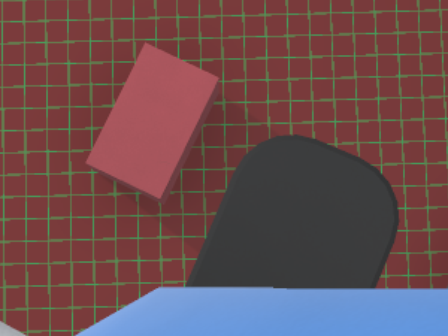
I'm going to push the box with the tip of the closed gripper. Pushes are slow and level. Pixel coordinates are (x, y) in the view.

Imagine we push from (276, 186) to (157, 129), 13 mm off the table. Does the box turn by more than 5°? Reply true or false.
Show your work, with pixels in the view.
In the view, it goes mostly left.
The center of mass is at (155, 126).
The push's line passes through the center of mass.
Pushing left, through the center of mass, slides it with almost no turn.
Answer: false
